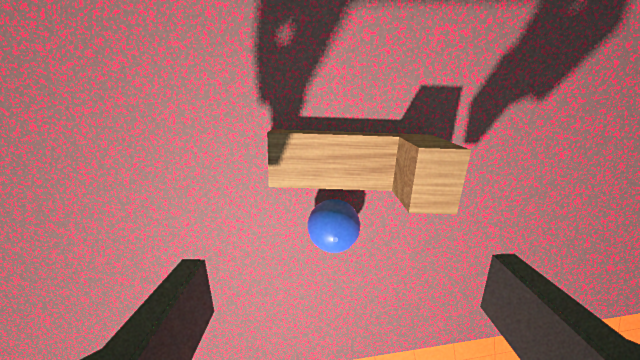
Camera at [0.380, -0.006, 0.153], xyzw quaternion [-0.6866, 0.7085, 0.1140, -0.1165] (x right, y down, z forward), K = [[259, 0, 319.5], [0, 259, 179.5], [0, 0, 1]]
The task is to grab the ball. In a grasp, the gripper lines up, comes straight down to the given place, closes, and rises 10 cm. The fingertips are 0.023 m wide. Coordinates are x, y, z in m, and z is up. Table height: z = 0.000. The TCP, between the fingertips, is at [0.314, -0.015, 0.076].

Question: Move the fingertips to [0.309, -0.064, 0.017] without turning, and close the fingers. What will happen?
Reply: A finger hits the ball on the way in.

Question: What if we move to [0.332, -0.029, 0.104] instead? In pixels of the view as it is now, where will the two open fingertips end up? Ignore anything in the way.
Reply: [208, 306] and [627, 298]

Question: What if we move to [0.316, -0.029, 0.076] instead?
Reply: [248, 281] and [524, 276]
